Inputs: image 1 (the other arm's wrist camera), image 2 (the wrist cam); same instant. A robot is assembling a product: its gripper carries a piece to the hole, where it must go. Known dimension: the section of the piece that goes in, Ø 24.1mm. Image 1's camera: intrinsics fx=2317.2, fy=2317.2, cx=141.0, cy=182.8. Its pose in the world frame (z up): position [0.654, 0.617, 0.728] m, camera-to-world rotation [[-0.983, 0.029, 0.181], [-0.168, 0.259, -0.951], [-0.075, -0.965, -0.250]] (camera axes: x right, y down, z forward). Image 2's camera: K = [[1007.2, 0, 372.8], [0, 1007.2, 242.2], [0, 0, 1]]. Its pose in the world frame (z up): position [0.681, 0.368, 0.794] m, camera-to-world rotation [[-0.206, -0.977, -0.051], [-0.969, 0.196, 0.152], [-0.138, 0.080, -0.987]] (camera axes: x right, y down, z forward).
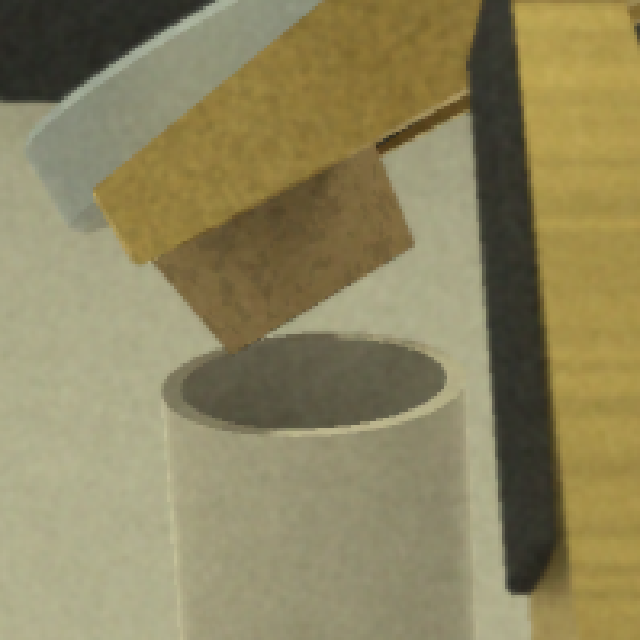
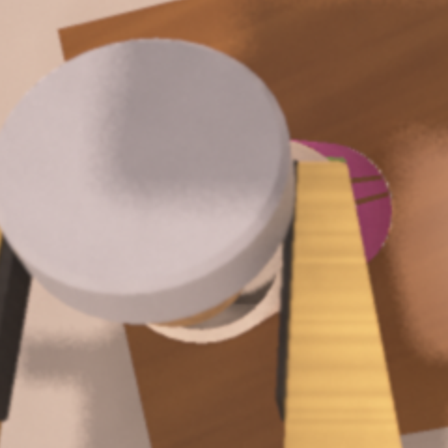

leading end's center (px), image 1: [323, 300]
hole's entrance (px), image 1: [313, 381]
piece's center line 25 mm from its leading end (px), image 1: [184, 69]
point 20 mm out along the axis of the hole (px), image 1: [300, 173]
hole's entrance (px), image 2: [197, 244]
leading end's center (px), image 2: [179, 259]
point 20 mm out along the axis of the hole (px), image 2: [146, 257]
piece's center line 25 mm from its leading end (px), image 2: [142, 161]
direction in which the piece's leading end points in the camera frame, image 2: [0.00, 0.46, 0.89]
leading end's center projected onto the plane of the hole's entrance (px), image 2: [198, 254]
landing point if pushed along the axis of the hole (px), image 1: [327, 381]
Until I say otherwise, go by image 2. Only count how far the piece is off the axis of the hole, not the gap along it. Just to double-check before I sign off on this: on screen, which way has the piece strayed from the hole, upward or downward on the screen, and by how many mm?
Downward, 1.4 mm
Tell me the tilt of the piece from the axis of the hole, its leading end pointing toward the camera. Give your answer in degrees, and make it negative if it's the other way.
-17.0
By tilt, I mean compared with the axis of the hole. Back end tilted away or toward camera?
toward
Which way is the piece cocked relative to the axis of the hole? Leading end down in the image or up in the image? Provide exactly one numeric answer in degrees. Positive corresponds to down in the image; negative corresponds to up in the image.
28.6
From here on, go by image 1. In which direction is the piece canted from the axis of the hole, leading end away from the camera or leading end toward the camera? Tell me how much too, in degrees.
toward, 18.4°
